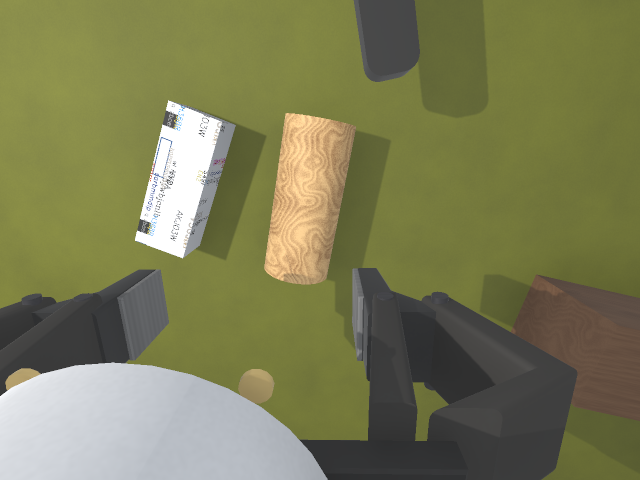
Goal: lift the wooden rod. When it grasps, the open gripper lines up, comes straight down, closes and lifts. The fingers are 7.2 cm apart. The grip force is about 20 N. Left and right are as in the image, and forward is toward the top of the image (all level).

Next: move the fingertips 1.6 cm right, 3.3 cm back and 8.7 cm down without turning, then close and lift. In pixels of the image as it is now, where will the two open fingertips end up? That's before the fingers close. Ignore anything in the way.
(258, 284) and (367, 284)

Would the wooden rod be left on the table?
Yes

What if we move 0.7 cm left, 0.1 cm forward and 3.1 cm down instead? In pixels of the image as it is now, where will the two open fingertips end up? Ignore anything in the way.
(182, 265) and (333, 264)

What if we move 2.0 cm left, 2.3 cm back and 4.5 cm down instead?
(173, 299) and (307, 298)

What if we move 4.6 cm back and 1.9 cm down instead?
(196, 366) and (347, 367)

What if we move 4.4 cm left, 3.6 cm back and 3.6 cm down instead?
(123, 327) and (260, 327)

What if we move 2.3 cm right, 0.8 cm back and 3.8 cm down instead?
(248, 279) and (392, 278)

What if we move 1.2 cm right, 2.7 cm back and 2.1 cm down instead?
(219, 331) and (374, 331)

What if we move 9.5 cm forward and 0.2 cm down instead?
(129, 16) and (360, 9)

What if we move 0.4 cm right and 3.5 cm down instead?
(207, 264) and (355, 263)
